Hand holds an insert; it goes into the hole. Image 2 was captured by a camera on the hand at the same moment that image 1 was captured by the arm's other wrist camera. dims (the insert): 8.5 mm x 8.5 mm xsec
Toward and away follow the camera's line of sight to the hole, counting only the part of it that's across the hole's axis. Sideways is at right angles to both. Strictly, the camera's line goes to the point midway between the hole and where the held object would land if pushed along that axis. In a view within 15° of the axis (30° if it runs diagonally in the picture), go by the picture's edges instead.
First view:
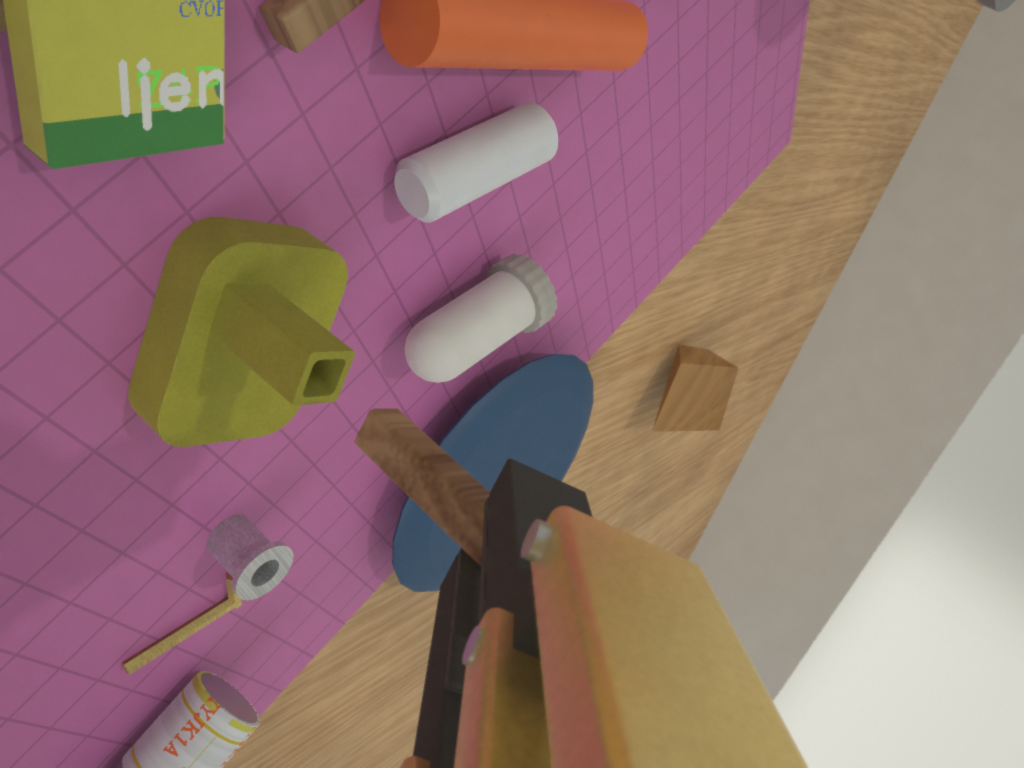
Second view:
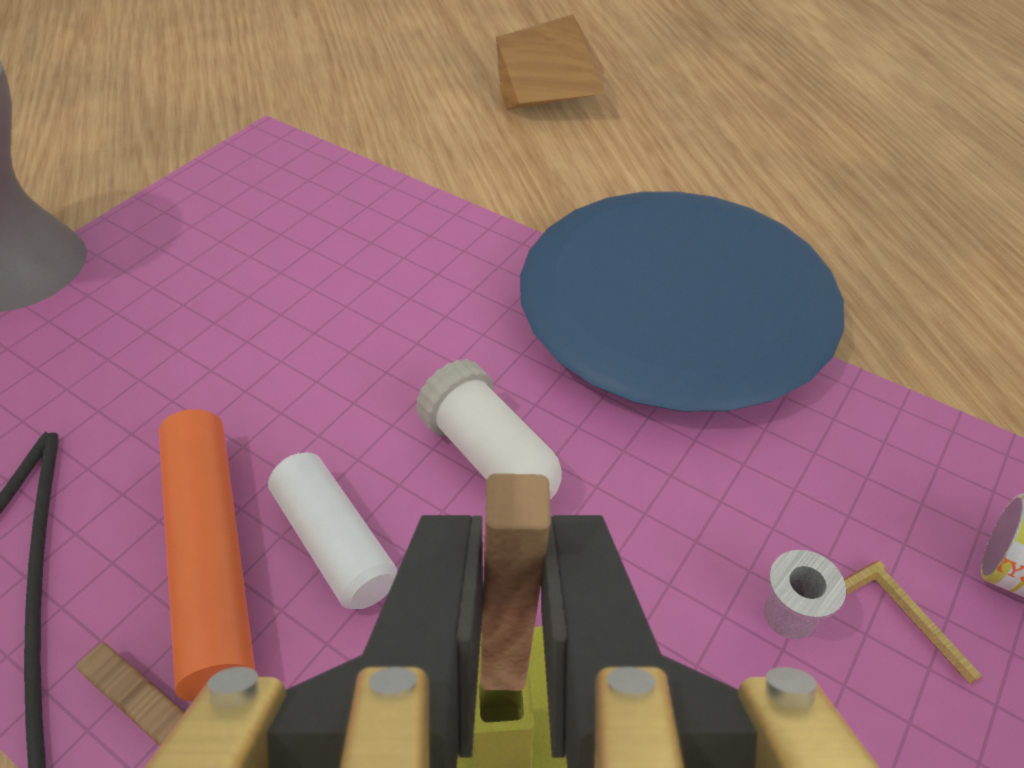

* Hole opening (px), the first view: [324, 378]
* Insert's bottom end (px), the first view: [375, 425]
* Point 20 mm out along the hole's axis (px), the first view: [388, 431]
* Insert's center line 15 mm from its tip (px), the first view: [425, 471]
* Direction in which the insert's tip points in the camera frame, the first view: [-0.69, -0.55, 0.47]
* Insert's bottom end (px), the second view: [503, 667]
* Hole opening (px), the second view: [501, 699]
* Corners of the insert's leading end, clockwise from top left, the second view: [481, 645], [525, 646], [526, 691], [479, 690]
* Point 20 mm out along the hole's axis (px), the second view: [500, 658]
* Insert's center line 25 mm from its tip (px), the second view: [508, 611]
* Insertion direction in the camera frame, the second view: [0.00, 0.66, 0.75]
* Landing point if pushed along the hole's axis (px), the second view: [503, 702]
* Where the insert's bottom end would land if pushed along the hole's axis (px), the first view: [321, 380]
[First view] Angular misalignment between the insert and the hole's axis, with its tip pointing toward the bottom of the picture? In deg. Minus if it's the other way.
-3
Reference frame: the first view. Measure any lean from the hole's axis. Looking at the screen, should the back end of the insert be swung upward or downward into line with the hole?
upward
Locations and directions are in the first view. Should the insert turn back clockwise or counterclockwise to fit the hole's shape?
counterclockwise
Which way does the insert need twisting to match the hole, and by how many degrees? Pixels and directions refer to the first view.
Counterclockwise, 4°
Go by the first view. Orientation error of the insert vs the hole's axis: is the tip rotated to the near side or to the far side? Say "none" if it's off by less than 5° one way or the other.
none
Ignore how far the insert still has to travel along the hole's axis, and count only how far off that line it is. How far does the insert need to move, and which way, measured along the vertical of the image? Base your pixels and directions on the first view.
0.7 mm toward the top
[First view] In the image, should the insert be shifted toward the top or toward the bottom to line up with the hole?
Toward the top
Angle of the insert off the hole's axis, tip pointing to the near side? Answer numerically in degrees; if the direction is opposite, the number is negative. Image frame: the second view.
-2
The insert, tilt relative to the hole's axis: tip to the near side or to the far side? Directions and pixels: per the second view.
Far side
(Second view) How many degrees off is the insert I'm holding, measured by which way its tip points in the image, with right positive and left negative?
-2°
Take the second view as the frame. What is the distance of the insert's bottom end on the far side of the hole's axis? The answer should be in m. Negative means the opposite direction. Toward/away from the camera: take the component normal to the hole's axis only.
-0.0005
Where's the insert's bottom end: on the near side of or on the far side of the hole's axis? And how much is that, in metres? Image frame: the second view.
0.0005 m to the near side
